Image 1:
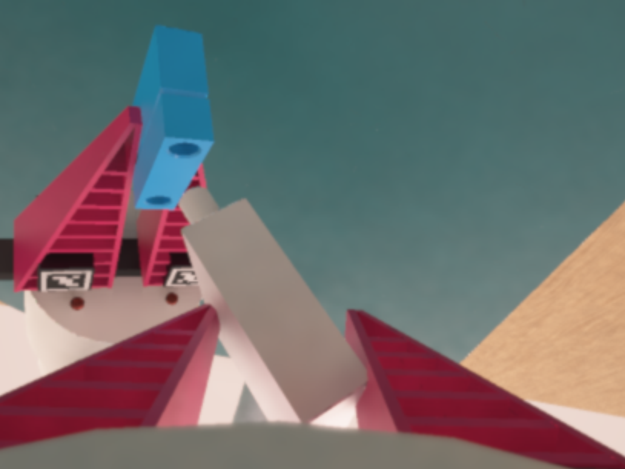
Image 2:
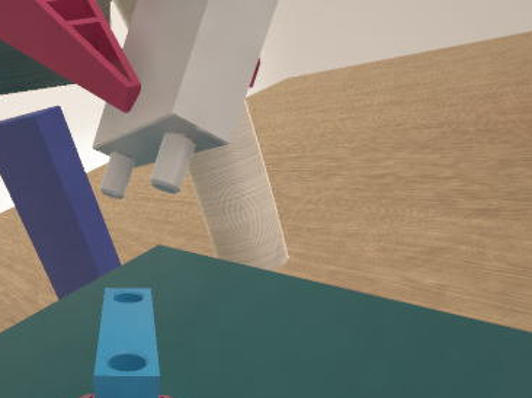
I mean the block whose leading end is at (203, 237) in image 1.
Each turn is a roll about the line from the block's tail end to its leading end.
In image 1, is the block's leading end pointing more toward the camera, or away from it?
away
